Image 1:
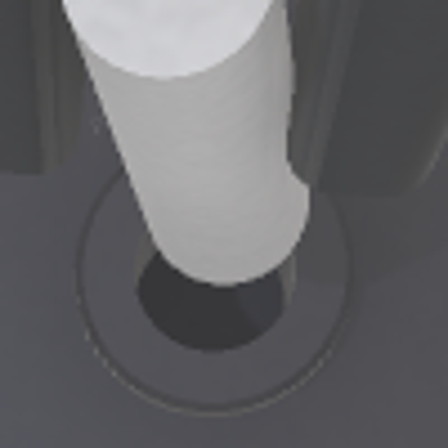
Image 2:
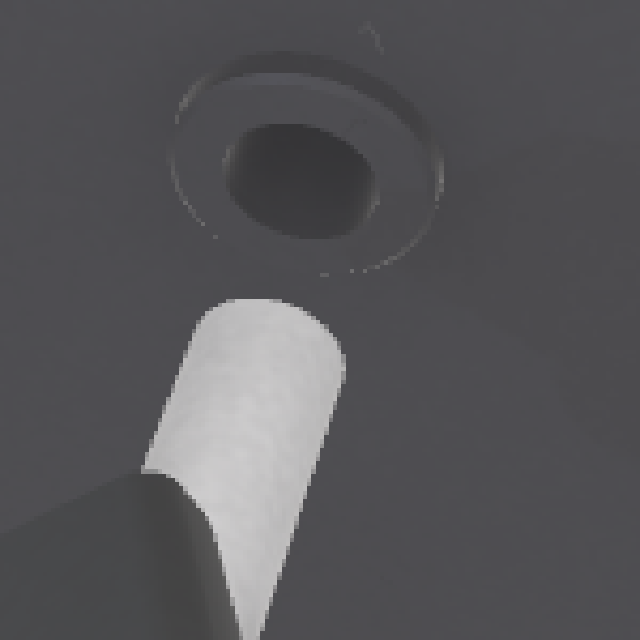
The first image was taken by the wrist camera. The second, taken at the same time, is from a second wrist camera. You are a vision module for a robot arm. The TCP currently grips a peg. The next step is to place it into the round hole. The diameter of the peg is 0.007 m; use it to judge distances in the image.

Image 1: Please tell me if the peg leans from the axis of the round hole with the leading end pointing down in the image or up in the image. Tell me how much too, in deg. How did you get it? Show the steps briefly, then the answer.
Leading end at [227, 201]
30 mm back along its center line: [180, 16]
If it were straight, that would be at [250, 42]
The difference has a component of 27.5 px up in the image
At about 30.2 px/mm, that's 27.5 / 30.2 = 0.9 mm
Its rear end leans asin(0.9 / 30) = 2° that way, so its leading end points down in the image
Answer: Down, 2 degrees
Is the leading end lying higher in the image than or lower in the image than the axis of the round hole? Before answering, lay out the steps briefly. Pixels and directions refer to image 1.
Leading end at [227, 201], round hole at [214, 269]
Gap along the axis ≈ 11.6 mm
Pushed straight in, it lands at [220, 246]
Its miss has a component of 23.0 px up in the image
Scale that way ≈ 21.69 px/mm
Offset = 23.0 / 21.69 = 1.1 mm
Answer: Higher
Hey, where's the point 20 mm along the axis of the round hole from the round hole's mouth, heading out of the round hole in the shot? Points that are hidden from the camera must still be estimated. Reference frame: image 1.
[225, 191]
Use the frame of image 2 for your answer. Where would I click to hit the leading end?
[268, 357]
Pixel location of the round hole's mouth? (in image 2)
[300, 182]
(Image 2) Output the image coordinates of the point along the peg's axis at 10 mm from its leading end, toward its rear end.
[213, 512]
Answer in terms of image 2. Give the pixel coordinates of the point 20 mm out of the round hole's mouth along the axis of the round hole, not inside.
[203, 498]
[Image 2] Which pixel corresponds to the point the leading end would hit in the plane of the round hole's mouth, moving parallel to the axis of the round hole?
[321, 179]
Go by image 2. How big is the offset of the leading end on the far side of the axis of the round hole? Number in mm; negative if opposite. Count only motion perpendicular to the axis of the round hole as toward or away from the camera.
-0.6
